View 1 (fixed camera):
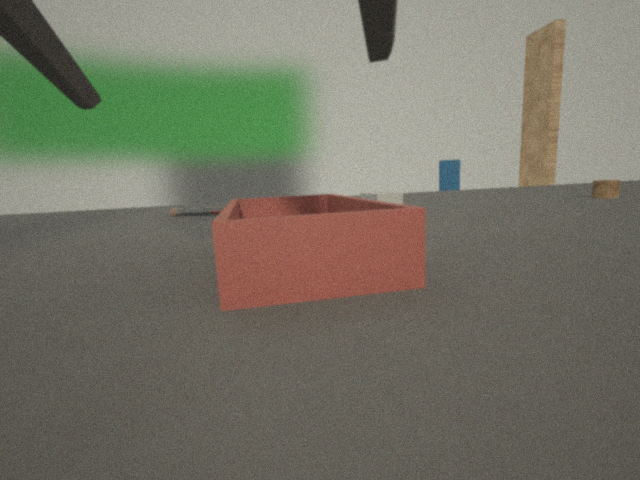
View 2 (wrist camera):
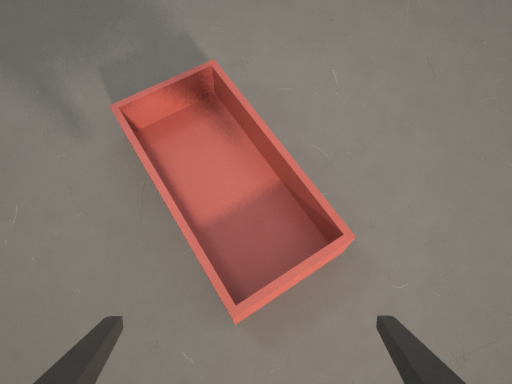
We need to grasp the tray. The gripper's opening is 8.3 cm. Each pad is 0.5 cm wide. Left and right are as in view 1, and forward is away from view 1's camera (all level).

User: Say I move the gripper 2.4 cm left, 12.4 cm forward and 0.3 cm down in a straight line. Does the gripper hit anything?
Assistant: No.
